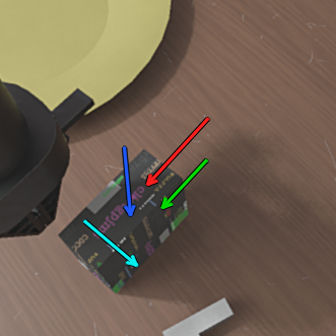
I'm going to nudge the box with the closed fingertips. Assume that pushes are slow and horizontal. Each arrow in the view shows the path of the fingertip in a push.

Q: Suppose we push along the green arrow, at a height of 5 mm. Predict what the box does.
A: It slides along with almost no turn.
